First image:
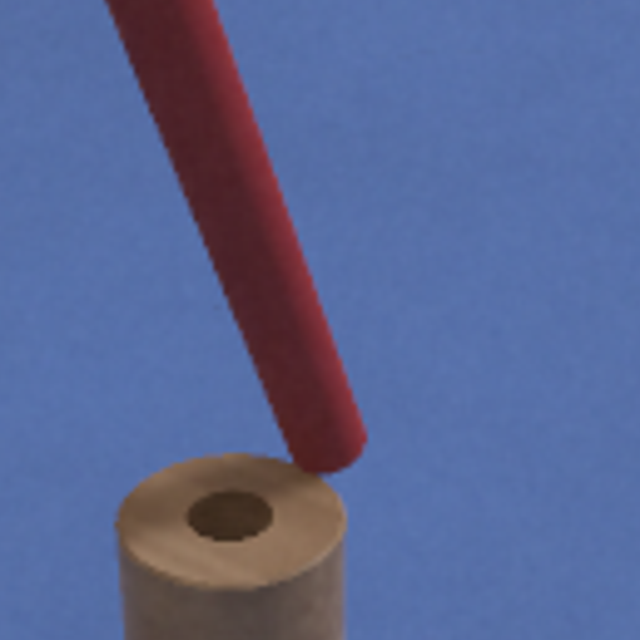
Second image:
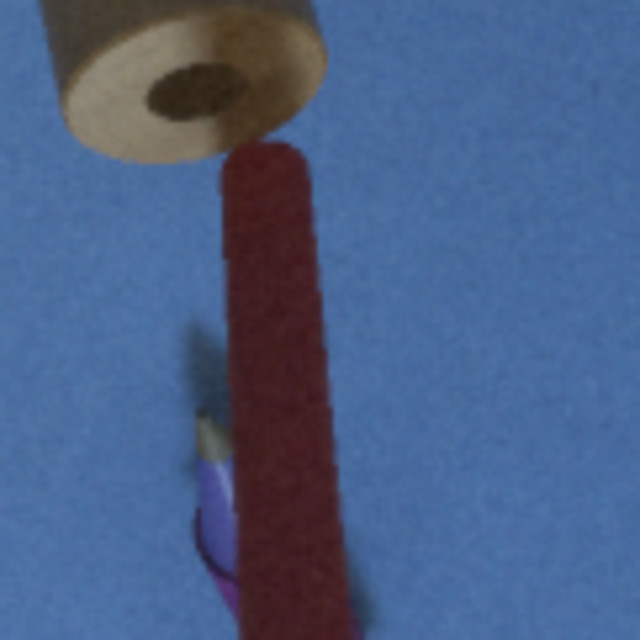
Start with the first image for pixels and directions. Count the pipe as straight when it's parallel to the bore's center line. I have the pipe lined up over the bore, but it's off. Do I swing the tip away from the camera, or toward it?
Toward the camera.
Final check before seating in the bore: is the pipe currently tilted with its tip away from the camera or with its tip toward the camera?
It is tilted with its tip 16.5° away from the camera.
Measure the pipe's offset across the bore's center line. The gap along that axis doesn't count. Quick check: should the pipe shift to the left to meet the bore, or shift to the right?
It should shift to the left.
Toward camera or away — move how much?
8.9 mm toward the camera.
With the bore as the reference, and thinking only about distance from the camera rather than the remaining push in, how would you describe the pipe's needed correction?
Closer to the camera
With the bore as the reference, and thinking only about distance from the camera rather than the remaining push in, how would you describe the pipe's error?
Further from the camera than the target
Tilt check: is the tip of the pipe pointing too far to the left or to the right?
right
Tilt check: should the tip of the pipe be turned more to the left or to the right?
left
